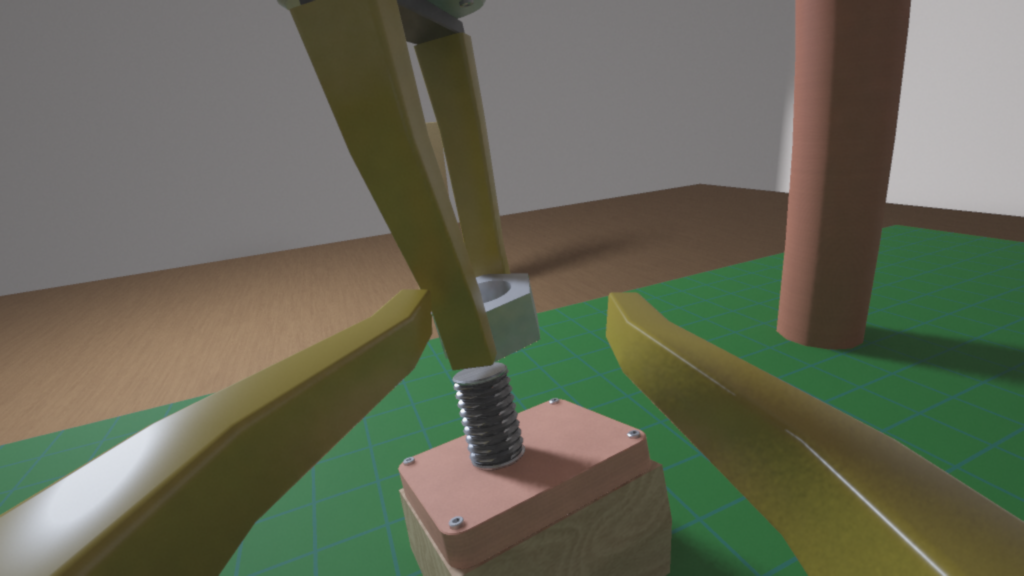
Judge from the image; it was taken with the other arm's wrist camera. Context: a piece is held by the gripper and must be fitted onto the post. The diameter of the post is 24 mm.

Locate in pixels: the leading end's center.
(493, 336)
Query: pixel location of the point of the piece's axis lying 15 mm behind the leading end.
(485, 304)
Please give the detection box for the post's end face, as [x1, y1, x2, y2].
[453, 362, 505, 381]
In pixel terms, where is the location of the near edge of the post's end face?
(480, 378)
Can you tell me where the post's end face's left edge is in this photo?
(453, 377)
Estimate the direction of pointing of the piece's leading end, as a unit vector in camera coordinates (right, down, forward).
[0.22, 0.91, 0.35]
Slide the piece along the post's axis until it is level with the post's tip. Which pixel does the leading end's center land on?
(500, 365)
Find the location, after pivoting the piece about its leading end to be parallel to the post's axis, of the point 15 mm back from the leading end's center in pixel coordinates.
(486, 302)
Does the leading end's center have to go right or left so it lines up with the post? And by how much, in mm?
8.8 mm left
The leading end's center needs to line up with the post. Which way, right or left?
left
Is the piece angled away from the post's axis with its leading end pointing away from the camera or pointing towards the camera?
away
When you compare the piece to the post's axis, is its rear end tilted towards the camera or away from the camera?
towards
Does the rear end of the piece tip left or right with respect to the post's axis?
left
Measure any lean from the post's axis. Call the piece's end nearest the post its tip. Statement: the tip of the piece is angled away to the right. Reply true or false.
true
